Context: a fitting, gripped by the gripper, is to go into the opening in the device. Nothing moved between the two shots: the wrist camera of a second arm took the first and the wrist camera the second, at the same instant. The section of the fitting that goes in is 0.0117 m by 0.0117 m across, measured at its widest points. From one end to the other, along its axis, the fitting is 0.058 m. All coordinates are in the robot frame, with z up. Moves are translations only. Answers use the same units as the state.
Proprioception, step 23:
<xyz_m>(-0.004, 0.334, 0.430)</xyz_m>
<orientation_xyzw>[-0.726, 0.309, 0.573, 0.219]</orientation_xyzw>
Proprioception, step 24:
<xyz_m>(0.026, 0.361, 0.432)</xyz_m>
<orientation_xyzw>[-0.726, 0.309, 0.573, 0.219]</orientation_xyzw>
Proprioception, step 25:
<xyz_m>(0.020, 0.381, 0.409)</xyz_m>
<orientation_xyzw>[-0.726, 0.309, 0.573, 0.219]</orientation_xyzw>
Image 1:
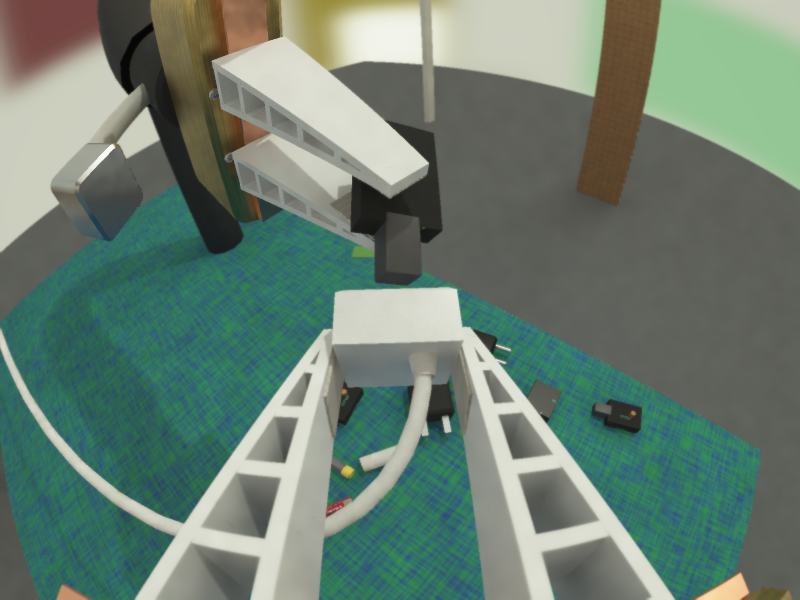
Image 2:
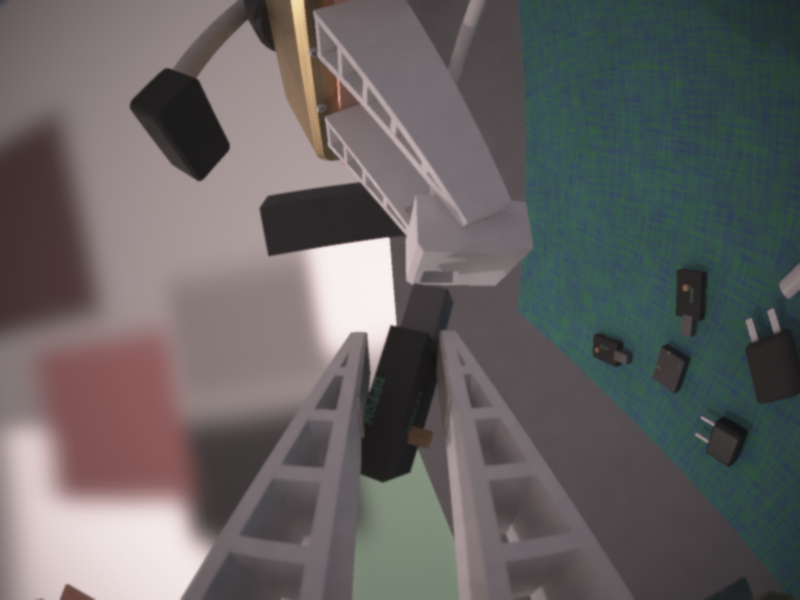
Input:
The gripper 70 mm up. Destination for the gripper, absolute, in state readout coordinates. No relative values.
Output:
(0.020, 0.381, 0.479)
